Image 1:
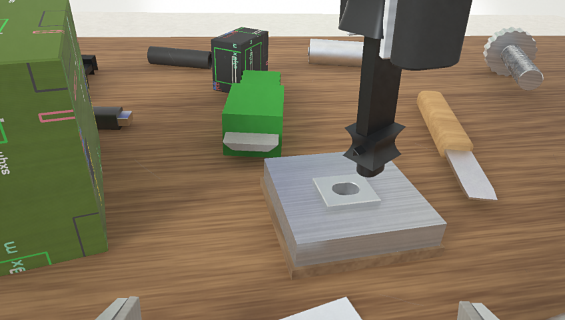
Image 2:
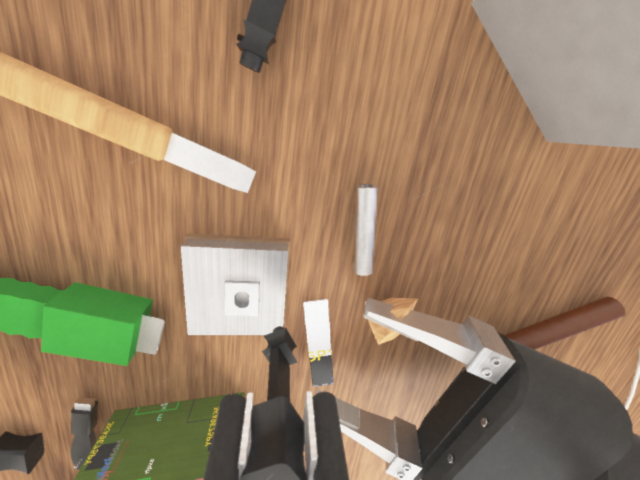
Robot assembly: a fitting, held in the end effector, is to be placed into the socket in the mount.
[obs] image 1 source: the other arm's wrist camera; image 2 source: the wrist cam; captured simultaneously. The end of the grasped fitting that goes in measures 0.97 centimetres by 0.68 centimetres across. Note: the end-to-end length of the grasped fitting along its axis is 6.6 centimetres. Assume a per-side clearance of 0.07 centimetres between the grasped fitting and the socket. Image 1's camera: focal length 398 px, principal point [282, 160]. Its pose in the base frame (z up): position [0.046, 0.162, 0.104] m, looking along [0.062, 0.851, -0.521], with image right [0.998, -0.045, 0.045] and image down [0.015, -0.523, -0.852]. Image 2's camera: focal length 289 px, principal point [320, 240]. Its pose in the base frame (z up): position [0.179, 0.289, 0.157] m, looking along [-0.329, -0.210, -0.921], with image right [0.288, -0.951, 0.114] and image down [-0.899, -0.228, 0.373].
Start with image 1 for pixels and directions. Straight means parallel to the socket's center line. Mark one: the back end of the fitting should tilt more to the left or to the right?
right

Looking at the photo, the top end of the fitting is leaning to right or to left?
left

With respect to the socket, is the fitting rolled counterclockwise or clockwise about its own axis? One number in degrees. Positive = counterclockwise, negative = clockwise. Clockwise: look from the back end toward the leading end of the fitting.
27
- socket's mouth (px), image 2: [241, 300]
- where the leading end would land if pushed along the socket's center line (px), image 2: [281, 306]

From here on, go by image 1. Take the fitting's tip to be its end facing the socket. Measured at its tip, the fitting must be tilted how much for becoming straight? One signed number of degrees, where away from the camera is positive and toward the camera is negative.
-2°

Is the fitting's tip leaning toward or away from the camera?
It's leaning away from the camera.
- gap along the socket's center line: 23.2 mm
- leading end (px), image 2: [280, 332]
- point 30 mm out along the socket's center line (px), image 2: [233, 336]

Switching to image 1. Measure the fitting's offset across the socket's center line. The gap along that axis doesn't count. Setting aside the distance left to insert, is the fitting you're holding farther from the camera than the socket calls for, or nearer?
Nearer

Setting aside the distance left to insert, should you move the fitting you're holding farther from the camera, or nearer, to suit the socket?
Farther
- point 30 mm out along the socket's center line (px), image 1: [356, 119]
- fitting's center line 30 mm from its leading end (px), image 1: [380, 80]
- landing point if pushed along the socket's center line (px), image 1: [359, 226]

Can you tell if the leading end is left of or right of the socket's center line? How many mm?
right, 7.2 mm

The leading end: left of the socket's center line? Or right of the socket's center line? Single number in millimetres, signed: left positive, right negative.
-7.2

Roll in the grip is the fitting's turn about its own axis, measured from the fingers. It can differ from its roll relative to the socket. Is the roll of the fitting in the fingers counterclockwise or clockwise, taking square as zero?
counterclockwise
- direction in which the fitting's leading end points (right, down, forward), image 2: [-0.11, -0.43, 0.89]
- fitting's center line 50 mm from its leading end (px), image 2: [278, 434]
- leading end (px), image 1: [370, 170]
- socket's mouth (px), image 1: [345, 188]
